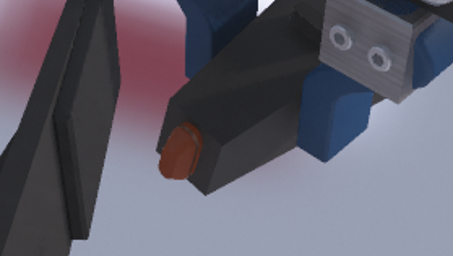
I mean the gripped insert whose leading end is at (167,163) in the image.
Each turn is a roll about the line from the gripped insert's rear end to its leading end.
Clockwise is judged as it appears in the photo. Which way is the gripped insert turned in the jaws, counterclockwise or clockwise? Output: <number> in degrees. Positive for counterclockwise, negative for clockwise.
-13
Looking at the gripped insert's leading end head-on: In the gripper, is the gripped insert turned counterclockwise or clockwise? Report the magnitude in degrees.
13° clockwise
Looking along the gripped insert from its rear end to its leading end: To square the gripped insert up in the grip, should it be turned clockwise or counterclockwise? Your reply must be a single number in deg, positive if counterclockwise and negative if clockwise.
-13
